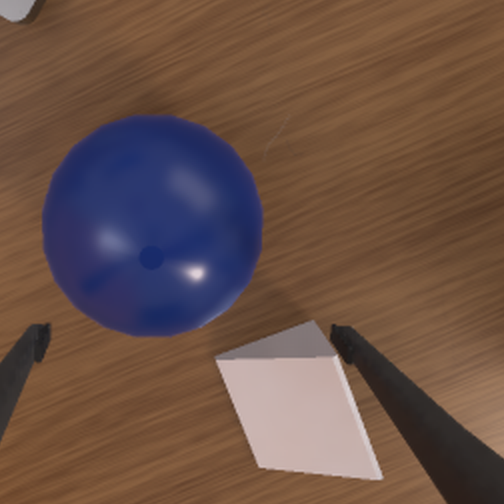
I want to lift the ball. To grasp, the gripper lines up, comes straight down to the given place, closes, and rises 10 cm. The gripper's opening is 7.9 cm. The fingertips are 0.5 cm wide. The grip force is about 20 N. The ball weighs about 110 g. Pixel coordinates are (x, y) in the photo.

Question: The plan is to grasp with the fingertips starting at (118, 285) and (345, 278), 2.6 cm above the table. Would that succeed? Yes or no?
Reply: No
